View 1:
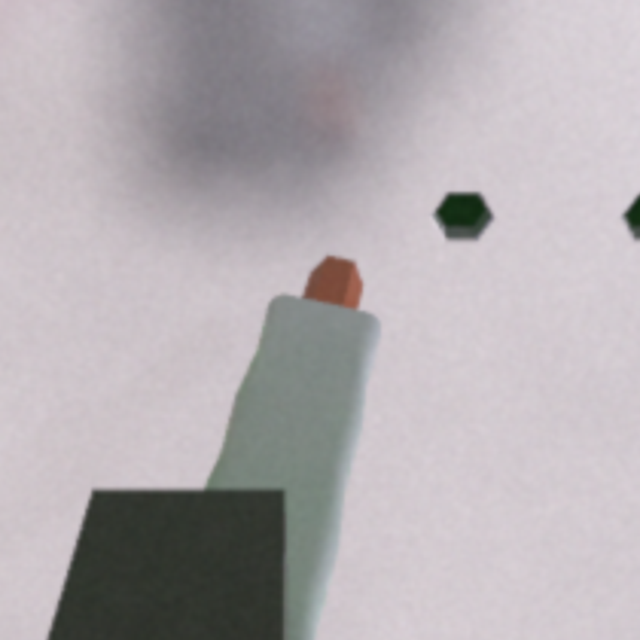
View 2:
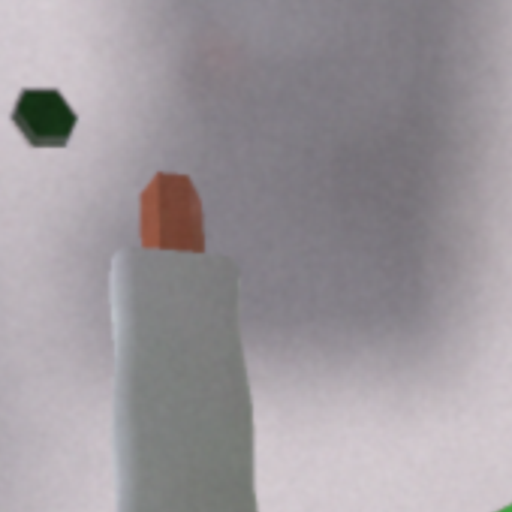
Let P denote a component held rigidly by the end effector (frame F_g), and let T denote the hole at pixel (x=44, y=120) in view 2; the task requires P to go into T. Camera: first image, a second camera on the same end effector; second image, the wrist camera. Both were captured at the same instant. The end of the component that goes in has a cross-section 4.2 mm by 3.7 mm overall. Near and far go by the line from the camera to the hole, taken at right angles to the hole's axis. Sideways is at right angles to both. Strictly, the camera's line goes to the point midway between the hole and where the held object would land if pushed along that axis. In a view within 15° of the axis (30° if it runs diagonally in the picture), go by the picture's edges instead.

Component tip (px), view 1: (336,278)
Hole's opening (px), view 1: (462,217)
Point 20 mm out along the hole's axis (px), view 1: (480,357)
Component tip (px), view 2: (170,196)
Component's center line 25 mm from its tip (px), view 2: (182,439)
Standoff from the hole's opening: 11.1 mm
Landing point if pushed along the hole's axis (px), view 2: (185,133)
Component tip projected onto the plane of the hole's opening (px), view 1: (336,206)

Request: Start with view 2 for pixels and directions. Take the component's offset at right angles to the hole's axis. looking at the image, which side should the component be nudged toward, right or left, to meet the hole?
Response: left

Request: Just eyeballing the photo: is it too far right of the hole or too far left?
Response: It's too far right.

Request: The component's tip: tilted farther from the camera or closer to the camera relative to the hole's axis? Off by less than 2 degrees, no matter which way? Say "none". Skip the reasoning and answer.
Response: Closer

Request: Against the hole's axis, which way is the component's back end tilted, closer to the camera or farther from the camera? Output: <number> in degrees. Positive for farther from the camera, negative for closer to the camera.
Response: 6

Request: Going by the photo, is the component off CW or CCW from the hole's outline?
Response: It's off 10° CW.

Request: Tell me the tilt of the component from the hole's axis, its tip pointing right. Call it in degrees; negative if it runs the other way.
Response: -10

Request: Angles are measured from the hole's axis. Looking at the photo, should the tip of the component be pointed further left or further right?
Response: It should be pointed further right.
